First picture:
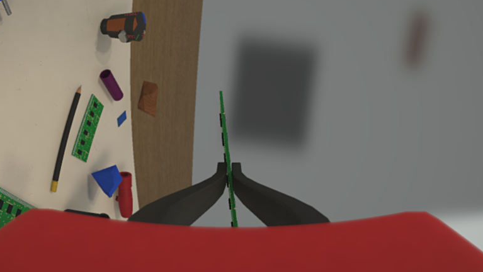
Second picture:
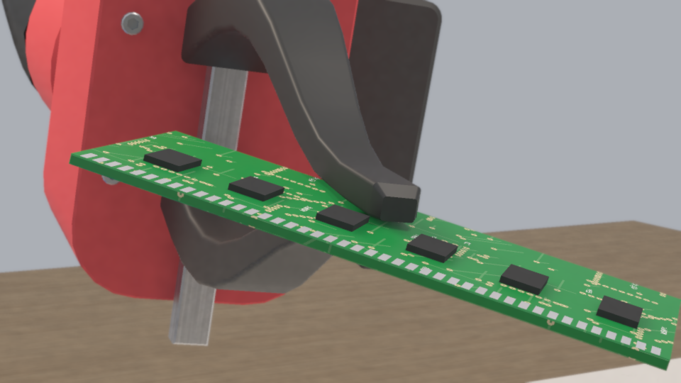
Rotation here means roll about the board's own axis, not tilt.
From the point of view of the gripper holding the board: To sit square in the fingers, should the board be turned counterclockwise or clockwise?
Clockwise

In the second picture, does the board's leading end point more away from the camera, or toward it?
Toward
